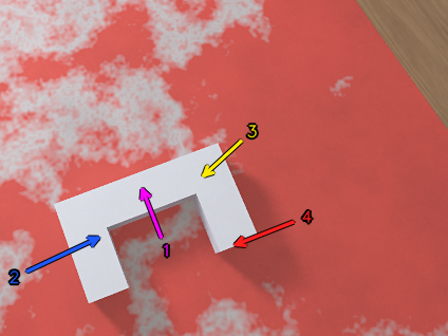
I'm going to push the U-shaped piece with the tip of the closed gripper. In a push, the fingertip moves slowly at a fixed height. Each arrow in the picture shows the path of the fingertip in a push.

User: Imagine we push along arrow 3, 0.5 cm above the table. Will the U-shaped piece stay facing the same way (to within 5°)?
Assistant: Yes.
